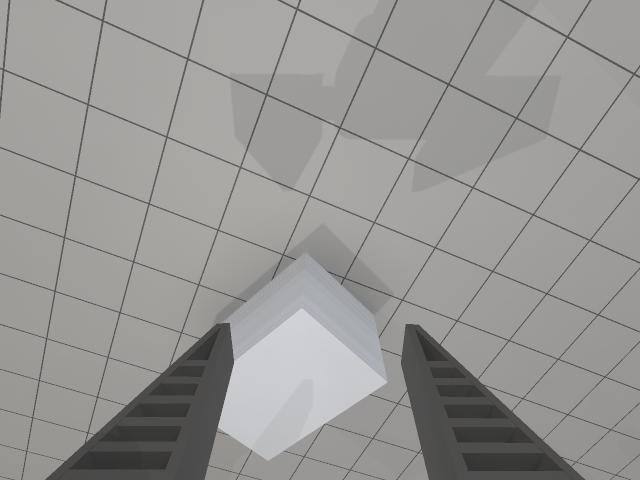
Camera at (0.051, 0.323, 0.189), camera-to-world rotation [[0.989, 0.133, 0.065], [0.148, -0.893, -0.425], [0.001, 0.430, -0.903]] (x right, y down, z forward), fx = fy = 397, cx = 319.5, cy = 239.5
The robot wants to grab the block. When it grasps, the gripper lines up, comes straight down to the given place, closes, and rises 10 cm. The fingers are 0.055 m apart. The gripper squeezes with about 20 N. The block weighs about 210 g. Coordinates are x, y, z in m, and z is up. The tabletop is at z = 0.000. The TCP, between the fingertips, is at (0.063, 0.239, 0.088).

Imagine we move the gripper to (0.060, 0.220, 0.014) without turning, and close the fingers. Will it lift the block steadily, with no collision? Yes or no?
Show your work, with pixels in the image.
Open fingertips: (252, 275) and (360, 276)
Their height above the table: 0.014 m
Way in: clear.
The fingers overlap it by 0.037 m from their tips.
They meet a corner or a slope.
That's too steep for friction to hold.
Answer: No

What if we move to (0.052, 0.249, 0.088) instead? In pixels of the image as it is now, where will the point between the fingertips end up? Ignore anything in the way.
(287, 314)

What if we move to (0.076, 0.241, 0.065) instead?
(351, 302)

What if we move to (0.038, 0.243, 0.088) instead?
(239, 323)

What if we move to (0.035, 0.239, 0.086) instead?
(230, 328)

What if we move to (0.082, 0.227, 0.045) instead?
(355, 304)

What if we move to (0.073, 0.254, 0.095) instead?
(357, 323)

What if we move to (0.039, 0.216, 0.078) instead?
(243, 365)

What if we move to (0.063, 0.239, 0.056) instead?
(318, 290)
